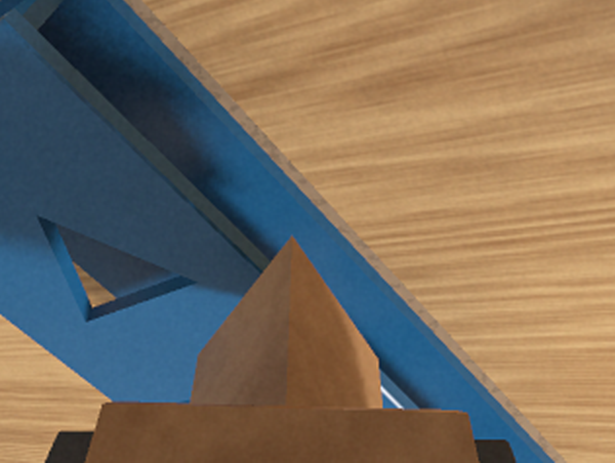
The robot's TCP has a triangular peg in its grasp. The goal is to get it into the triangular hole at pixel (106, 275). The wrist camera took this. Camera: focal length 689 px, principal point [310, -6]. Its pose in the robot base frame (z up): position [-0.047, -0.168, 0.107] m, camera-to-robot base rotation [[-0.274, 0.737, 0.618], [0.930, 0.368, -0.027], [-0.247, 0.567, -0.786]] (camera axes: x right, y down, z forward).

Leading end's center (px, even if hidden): [289, 312]
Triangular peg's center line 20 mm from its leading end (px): [285, 440]
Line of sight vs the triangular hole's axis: 59°
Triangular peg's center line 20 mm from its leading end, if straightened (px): [260, 451]
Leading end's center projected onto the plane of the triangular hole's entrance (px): [295, 285]
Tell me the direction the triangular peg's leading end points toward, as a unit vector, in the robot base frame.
[0.27, -0.17, -0.95]
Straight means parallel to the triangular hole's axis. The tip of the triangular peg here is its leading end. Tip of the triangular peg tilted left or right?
Left
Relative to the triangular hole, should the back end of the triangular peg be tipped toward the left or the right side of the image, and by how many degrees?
Toward the left side, 6 degrees
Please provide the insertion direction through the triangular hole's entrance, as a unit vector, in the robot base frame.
[0.08, -0.06, -0.99]
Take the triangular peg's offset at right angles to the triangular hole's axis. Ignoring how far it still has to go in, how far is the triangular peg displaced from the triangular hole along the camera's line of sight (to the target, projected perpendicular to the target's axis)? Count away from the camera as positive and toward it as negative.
-14.4 mm
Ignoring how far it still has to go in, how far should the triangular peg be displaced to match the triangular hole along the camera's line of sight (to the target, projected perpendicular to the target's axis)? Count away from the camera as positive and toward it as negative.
+14.4 mm
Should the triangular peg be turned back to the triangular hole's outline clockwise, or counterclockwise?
counterclockwise
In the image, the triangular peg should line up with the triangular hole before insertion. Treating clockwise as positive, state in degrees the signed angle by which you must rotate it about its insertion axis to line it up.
-38°
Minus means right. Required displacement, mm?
30.2 mm
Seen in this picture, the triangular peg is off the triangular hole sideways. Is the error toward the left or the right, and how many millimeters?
Toward the right, 30.2 mm
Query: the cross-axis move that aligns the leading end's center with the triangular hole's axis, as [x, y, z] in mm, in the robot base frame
[14.6, -30.0, 3.1]
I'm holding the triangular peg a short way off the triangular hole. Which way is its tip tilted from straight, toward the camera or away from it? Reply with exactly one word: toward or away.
away
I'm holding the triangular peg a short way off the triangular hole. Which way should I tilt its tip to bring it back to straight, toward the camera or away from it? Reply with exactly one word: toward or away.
toward
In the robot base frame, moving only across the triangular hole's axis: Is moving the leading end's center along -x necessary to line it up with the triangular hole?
No
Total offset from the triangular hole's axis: 33.5 mm
